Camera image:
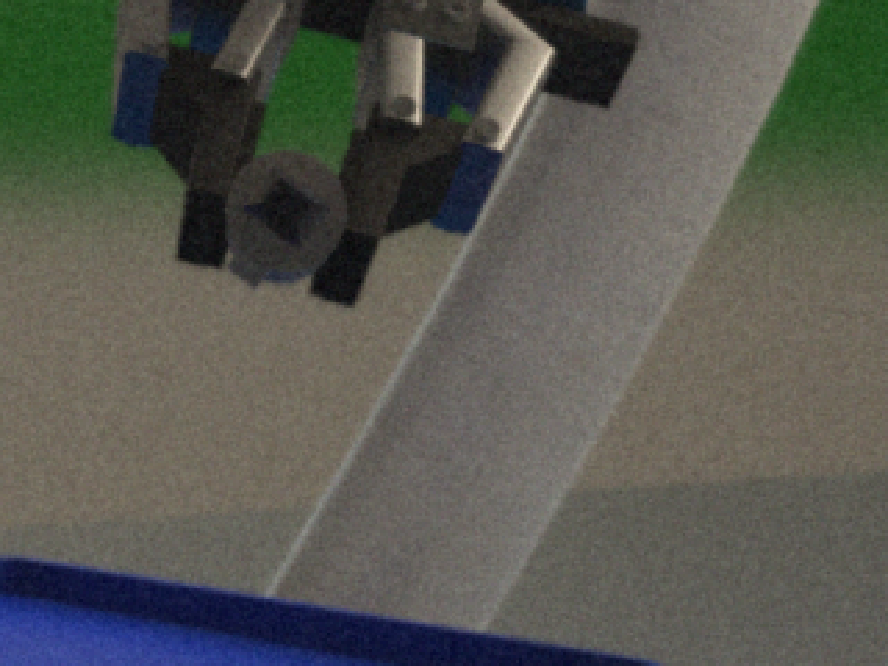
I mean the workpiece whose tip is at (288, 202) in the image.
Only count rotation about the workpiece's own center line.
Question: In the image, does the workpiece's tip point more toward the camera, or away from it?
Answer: Toward
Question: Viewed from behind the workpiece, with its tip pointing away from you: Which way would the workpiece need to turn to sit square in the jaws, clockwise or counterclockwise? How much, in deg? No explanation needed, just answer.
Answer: Clockwise, 21°
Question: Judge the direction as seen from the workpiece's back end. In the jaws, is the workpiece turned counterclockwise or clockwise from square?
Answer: Counterclockwise
